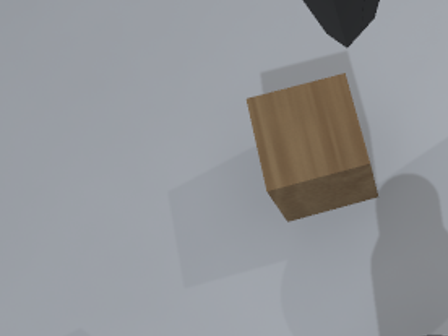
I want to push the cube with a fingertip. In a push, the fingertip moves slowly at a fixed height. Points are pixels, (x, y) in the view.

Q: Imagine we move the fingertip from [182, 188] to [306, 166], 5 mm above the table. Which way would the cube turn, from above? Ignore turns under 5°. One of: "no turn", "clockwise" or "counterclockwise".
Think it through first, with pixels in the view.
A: In the view, it goes mostly right.
The center of mass is at [315, 150]. Projected to the push's height, it's at [321, 163].
The push's line passes through the center of mass.
Pushing right, through the center of mass, slides it with almost no turn.
Answer: no turn
